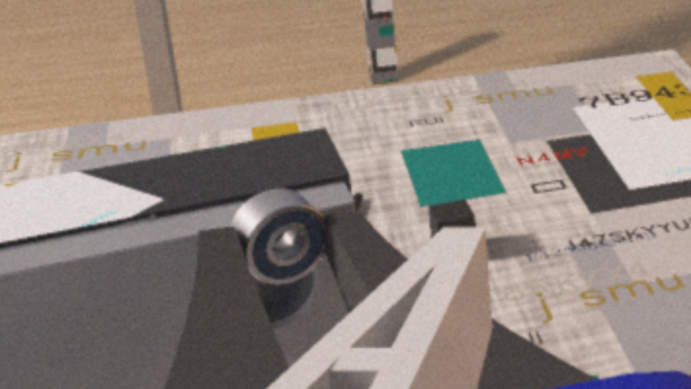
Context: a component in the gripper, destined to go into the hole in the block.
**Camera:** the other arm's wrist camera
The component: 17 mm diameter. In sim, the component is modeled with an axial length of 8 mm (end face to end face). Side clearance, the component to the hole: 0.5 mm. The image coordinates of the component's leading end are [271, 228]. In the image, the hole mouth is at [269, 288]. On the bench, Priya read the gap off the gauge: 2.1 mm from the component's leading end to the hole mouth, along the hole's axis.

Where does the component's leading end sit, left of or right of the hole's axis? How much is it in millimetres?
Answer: 4 mm right

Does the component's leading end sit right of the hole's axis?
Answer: Yes

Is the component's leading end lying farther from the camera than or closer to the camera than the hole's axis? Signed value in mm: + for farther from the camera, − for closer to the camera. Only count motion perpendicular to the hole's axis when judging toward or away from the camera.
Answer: -14

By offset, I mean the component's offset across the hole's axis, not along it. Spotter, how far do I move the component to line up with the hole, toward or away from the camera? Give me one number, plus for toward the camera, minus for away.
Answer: -14 mm

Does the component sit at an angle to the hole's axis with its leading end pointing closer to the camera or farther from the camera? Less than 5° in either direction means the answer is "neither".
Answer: neither

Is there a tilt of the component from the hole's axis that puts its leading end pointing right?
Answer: No

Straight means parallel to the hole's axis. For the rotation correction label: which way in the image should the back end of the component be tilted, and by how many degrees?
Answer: Left, 12.8°

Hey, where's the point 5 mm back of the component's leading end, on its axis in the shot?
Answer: [281, 238]

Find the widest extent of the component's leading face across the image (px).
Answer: 90

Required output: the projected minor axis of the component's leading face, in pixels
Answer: 71

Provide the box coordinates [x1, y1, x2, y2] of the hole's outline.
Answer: [222, 249, 314, 326]

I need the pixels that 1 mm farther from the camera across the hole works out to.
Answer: 4.2

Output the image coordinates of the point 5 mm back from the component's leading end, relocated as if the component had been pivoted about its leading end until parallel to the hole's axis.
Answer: [275, 239]

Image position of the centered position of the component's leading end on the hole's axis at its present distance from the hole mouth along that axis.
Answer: [271, 293]

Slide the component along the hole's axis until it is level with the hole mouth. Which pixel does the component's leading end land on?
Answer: [270, 223]

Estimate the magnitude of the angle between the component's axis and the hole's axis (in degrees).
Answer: 13.0

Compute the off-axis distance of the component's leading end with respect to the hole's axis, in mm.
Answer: 15
